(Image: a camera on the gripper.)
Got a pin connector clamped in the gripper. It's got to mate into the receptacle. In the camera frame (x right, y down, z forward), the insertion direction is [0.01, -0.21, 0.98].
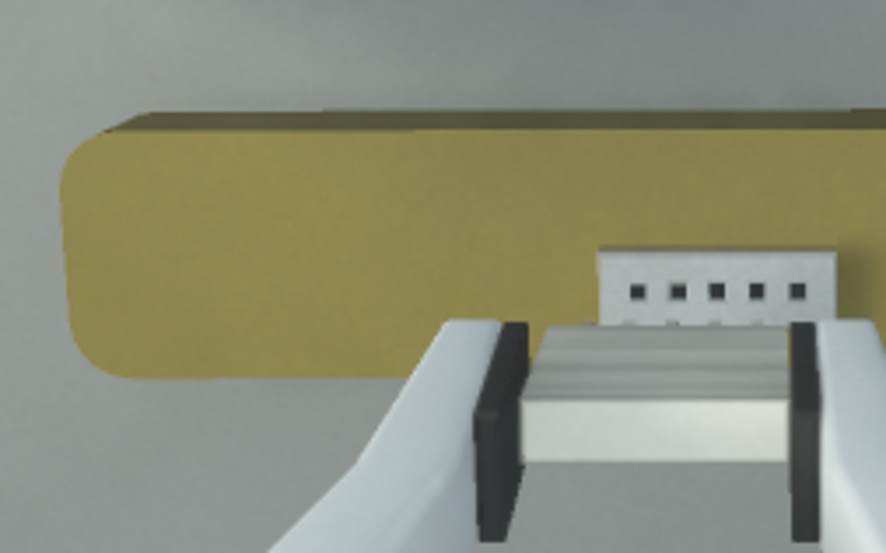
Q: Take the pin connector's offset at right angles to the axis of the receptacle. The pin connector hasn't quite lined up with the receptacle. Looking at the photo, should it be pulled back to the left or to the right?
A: It should be pulled back to the right.
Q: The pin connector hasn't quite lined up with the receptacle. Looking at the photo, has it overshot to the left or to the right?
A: It has overshot to the left.
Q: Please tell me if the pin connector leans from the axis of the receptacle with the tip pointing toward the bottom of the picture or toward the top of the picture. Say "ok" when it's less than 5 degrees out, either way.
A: ok
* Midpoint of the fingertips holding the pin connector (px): (660, 380)
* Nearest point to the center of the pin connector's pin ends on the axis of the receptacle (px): (712, 328)
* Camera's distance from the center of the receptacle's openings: 19.9 cm
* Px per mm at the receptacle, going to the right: 11.4
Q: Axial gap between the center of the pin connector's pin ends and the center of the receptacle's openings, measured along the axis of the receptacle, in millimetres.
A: Hard to tell when looking along the axis: roughly 0 to 19 mm. A look from the side would settle it.
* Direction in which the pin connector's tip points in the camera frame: [0.00, -0.22, 0.98]
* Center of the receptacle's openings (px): (717, 292)
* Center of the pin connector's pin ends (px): (672, 327)
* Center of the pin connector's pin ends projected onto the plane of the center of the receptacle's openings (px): (680, 290)
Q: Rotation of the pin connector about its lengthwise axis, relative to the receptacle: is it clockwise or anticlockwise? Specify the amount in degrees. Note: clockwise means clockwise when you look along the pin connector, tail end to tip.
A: 0 degrees
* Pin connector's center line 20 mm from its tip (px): (661, 390)
